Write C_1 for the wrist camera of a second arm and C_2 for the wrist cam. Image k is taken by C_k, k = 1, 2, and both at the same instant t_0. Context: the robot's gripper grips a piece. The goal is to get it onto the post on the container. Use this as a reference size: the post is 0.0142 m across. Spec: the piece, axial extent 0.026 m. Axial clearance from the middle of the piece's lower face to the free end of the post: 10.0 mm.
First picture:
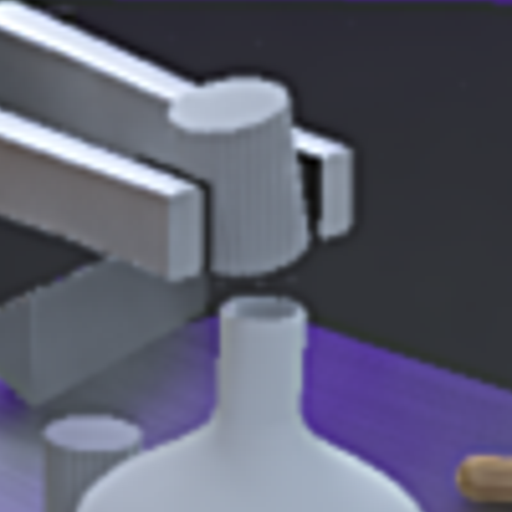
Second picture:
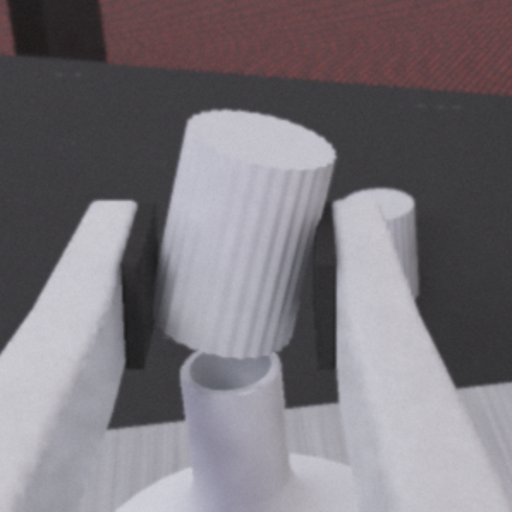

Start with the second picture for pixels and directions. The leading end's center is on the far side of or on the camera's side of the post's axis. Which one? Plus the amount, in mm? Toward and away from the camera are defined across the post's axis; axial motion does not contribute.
3.9 mm to the camera's side

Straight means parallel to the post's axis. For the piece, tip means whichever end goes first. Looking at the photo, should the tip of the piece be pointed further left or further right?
It should be pointed further right.

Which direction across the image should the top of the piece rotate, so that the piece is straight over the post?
Left

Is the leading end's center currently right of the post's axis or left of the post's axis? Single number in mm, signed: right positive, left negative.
-0.6
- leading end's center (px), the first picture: (251, 245)
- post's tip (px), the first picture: (263, 308)
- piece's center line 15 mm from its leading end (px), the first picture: (238, 166)
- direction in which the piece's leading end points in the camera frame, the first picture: [0.12, 0.88, 0.46]
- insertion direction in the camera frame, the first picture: [-0.06, 0.97, 0.24]
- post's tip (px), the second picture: (230, 366)
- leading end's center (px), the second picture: (220, 318)
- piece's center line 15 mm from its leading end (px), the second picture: (243, 218)
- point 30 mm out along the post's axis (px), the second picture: (208, 170)
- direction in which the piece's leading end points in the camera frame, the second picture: [-0.22, 0.94, 0.26]
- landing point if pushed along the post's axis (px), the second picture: (227, 382)
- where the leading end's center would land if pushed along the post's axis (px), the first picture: (248, 302)

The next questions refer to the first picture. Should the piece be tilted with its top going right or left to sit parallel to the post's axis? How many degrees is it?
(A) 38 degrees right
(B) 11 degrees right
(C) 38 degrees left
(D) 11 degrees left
B

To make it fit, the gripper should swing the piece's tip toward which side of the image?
Left

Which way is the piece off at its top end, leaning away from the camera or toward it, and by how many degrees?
Toward the camera, 14°

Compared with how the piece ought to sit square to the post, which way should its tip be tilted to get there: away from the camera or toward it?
Toward it
